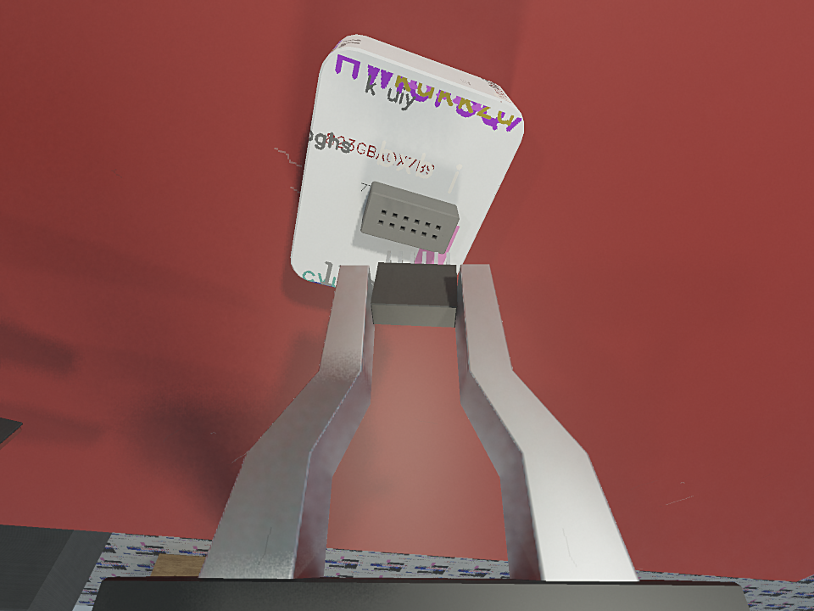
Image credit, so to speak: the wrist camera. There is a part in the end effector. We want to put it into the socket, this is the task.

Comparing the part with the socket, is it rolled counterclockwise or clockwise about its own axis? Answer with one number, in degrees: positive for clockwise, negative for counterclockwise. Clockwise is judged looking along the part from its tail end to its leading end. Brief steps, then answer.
Across its leading end, its midline runs from (387, 256) to (449, 258)
Matched to the socket, that would run from (388, 248) to (447, 266)
So it's rolled about 18° counterclockwise
Answer: -18
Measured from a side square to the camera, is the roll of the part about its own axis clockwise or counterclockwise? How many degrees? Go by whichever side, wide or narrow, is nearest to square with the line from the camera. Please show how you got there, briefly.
Across its leading end, its midline runs from (387, 256) to (449, 258)
Square to the camera, that would run from (387, 255) to (449, 260)
So it's rolled about 4° counterclockwise
Answer: 4° counterclockwise
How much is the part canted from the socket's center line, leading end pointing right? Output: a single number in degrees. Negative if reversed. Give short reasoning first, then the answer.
Leading end at (418, 257)
20 mm back along its center line: (414, 305)
If it were straight, that would be at (420, 299)
The difference has a component of 6.6 px left
At about 3.79 px/mm, that's 6.6 / 3.79 = 1.7 mm
Its tail end leans asin(1.7 / 20) = 5° that way, so its leading end points right
Answer: 5
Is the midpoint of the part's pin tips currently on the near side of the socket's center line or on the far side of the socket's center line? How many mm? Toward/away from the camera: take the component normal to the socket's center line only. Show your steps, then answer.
Leading end at (418, 257), socket at (409, 225)
Gap along the axis ≈ 9.7 mm
Pushed straight in, it lands at (417, 240)
Its miss has a component of 15.9 px to the far side
Scale that way ≈ 2.82 px/mm
Offset = 15.9 / 2.82 = 5.6 mm
Answer: 5.6 mm to the far side
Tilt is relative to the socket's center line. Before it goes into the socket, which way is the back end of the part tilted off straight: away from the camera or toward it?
The back end is tilted 6° away from the camera.
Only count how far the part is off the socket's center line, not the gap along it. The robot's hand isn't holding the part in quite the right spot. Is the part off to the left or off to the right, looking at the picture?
It's off to the right.
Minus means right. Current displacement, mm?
-2.4 mm
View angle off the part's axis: 39°
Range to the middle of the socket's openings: 13.0 cm
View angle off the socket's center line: 29°
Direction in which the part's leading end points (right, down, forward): [0.08, -0.72, 0.69]
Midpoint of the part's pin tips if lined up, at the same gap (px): (410, 241)
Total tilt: 8°
